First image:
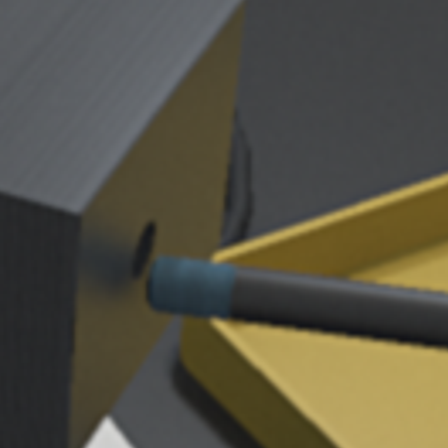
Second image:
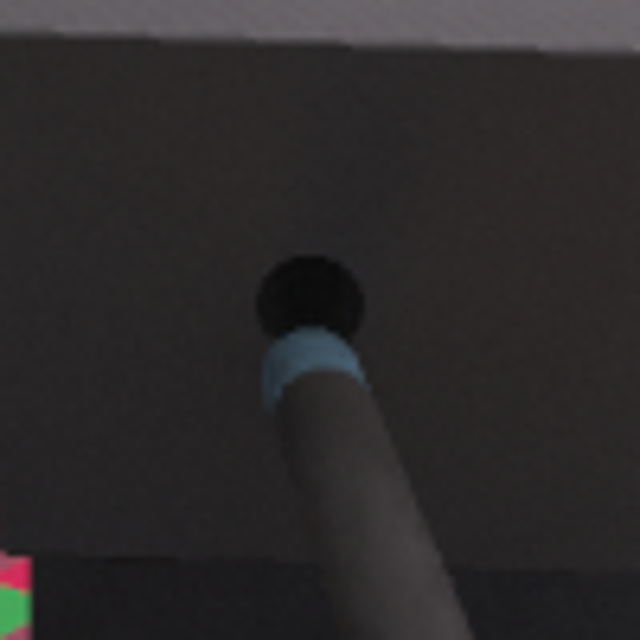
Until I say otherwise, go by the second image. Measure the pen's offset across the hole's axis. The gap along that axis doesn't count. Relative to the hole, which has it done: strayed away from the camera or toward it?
away
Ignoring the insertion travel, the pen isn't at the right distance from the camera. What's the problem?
It's too far from the camera.
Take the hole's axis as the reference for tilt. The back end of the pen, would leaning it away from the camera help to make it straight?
Yes
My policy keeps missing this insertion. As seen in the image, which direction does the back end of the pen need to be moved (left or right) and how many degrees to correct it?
Left, 6 degrees
